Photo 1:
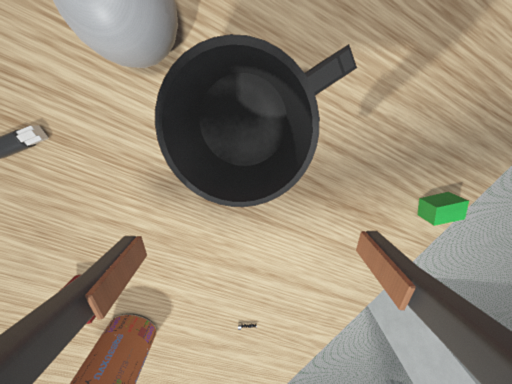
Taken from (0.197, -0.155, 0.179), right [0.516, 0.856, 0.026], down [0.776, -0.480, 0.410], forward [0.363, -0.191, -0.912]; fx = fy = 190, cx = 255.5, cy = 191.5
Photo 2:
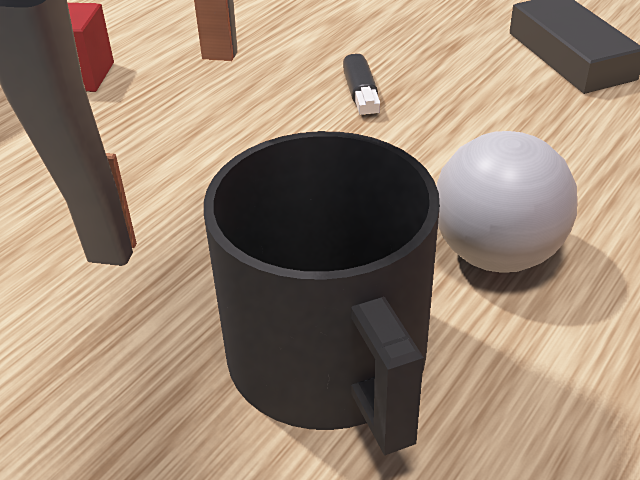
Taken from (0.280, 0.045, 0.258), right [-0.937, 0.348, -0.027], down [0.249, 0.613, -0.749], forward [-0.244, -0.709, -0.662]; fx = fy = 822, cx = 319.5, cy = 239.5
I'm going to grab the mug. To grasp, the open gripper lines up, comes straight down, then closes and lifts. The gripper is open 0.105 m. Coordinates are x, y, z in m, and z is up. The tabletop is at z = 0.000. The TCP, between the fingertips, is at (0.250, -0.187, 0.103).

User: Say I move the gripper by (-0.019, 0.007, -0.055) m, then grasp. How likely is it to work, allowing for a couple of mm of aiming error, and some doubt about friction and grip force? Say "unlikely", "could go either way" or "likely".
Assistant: could go either way
